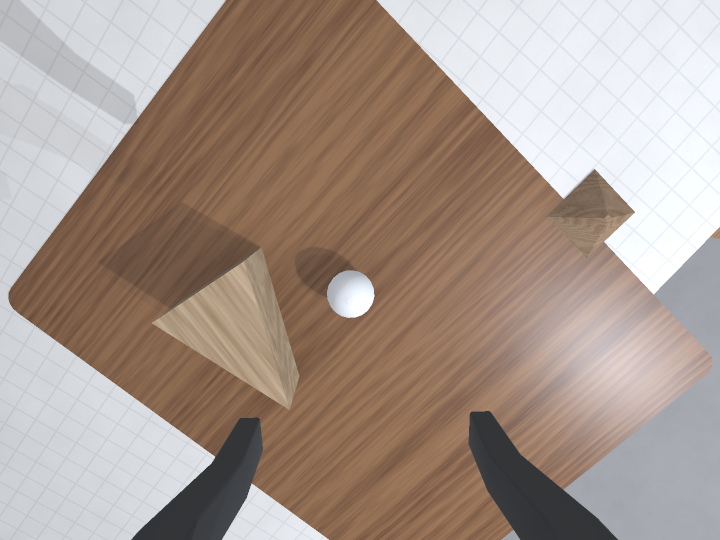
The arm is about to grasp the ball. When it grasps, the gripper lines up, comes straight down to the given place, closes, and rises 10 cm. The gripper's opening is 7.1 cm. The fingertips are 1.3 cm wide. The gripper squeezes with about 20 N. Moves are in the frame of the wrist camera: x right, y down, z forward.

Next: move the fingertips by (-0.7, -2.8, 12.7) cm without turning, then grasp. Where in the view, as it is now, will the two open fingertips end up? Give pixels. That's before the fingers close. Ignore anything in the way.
(297, 312) and (405, 309)

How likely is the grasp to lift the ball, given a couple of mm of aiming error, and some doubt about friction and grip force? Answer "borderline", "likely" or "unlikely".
borderline

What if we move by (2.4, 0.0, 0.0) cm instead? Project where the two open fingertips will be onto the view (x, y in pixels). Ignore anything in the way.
(332, 434) and (540, 429)

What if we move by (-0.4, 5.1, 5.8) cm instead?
(282, 489) and (428, 485)
